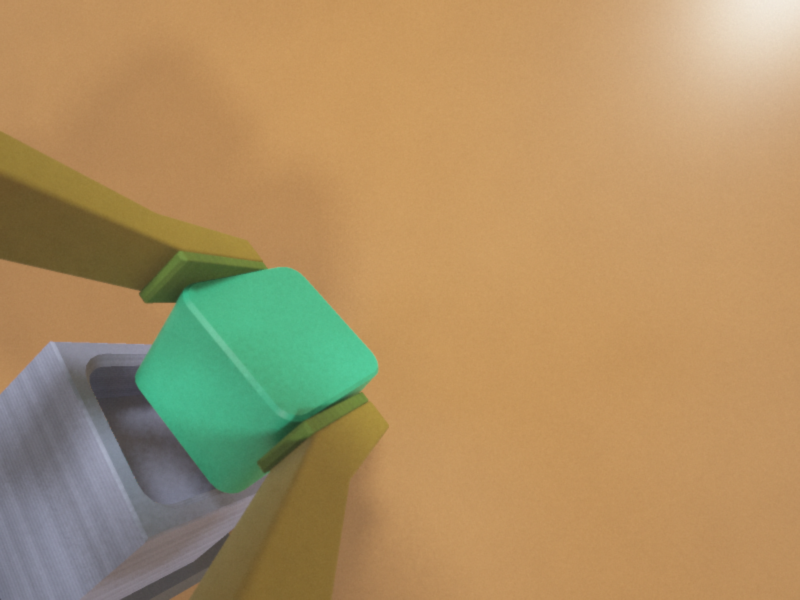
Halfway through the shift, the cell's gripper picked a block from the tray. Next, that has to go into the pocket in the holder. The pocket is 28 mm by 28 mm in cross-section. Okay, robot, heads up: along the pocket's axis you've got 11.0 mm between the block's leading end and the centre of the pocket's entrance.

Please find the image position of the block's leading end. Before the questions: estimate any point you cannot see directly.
[236, 405]

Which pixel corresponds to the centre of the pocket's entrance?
[185, 419]

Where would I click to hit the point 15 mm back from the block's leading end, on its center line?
[275, 352]

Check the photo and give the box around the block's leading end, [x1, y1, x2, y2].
[129, 335, 323, 499]

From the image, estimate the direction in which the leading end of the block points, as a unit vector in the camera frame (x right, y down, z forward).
[-0.59, 0.67, 0.45]

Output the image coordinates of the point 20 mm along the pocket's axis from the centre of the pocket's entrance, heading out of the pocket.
[257, 352]

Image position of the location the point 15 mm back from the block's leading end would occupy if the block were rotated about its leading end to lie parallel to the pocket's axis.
[293, 353]

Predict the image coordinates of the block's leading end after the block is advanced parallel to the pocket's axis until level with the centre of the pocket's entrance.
[196, 441]

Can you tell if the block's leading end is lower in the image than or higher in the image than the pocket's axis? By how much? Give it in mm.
Lower, 4 mm

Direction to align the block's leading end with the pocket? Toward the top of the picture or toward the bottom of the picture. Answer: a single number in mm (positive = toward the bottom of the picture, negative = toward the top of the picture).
-4

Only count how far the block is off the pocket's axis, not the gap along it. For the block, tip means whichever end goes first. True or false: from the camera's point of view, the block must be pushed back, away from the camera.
True

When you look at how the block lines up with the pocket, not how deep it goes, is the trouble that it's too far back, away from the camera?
No

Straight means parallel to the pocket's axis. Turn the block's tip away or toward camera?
toward

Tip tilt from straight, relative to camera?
14° away from the camera.

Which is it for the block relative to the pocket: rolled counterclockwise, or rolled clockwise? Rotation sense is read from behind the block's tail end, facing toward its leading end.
Counterclockwise

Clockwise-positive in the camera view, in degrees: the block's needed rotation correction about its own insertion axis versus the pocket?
8°
